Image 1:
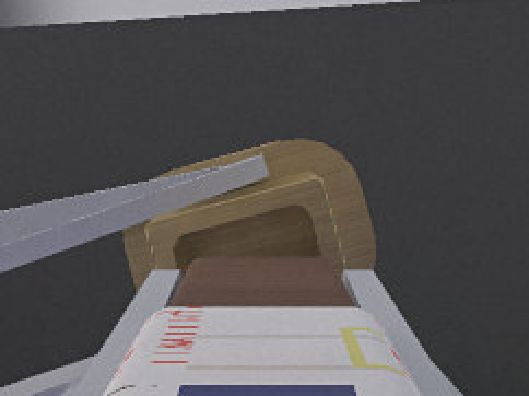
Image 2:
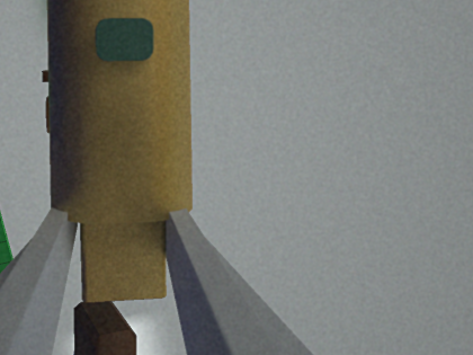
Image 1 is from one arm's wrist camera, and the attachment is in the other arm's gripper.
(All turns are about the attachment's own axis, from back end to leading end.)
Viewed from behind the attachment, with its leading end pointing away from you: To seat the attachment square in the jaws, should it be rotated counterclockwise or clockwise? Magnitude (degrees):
4° clockwise

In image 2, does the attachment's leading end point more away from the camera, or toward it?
away
